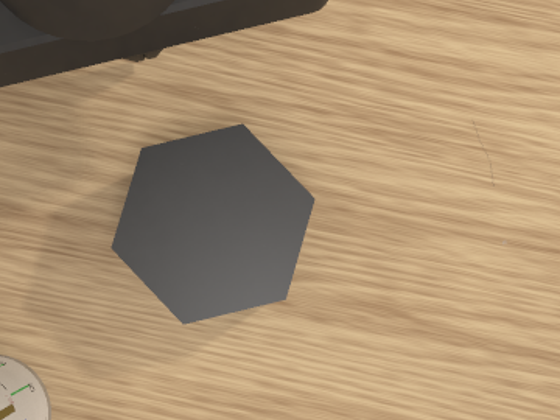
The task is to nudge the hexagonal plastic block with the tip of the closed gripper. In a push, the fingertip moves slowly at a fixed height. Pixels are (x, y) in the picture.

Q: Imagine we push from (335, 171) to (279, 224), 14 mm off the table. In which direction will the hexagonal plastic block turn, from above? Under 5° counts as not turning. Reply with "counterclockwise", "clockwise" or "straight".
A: clockwise
